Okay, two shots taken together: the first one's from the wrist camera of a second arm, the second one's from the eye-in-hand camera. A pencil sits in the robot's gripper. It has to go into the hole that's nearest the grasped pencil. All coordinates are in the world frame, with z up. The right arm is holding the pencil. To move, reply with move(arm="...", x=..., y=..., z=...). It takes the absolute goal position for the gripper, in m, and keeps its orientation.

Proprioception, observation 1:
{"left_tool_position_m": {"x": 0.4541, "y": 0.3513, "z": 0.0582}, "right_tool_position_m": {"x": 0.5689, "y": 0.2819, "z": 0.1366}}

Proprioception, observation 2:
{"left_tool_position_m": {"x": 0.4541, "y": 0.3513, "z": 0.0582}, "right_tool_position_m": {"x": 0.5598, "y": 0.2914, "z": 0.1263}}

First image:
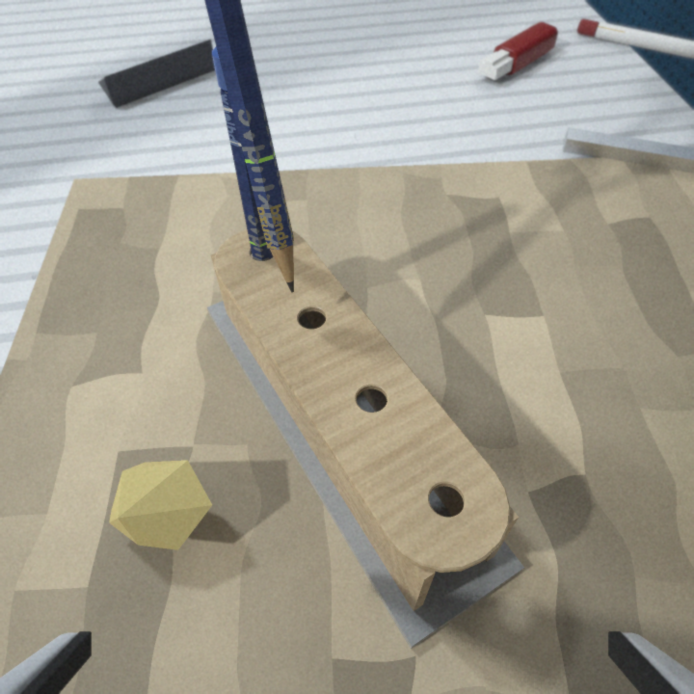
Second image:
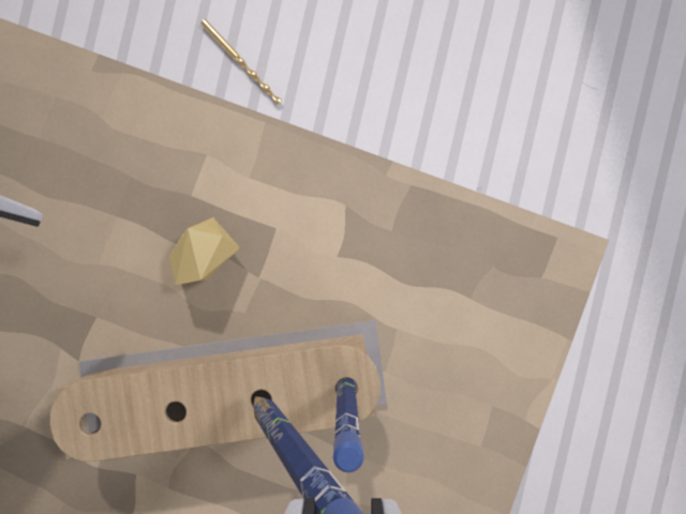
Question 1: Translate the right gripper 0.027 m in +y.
move(arm="right", x=0.5598, y=0.3184, z=0.1263)
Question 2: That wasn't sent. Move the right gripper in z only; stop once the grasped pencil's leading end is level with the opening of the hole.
move(arm="right", x=0.5598, y=0.2914, z=0.1134)
